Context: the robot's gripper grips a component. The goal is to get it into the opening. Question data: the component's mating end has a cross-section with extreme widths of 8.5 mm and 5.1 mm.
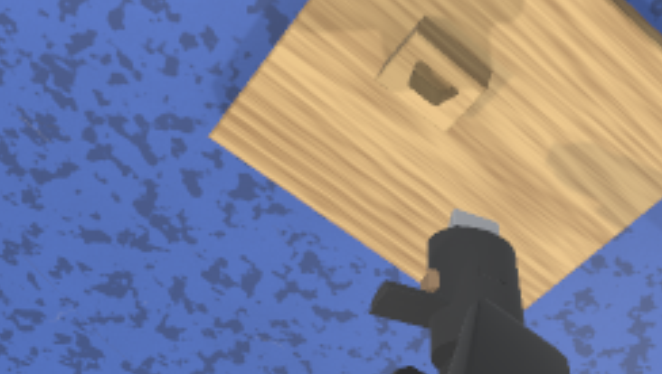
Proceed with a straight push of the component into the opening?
No. Tilt the component's back end 13.9° to the left and 6.3° toward the viewer, pivoting on its tip. Roll it 10.8° clockwise, as seen from its back end. Shift the component 13.5 mm to the left and 12.3 mm toward the viewer. Then guide it straight in.
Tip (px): [469, 224]
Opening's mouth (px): [430, 85]
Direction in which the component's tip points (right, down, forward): [-0.12, -0.71, 0.69]
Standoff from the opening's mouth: 18.3 mm
